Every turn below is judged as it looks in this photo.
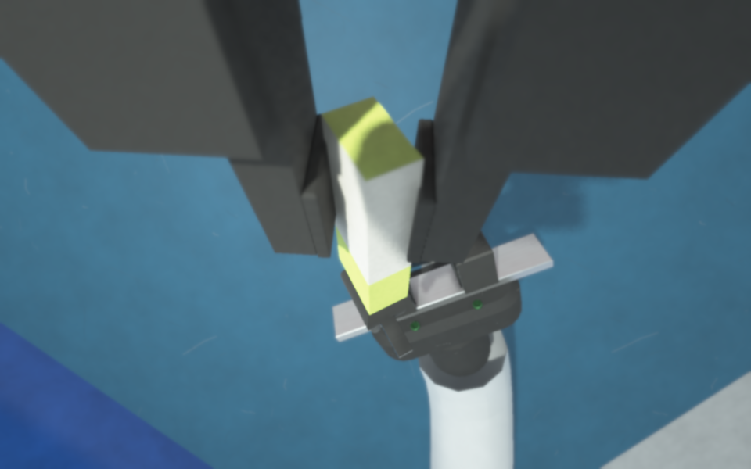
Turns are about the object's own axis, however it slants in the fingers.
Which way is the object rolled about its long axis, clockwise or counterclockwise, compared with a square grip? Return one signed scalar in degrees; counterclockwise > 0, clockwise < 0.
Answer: +31
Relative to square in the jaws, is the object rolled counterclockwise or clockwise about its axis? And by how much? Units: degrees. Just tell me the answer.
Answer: counterclockwise, 31°
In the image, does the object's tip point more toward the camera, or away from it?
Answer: away
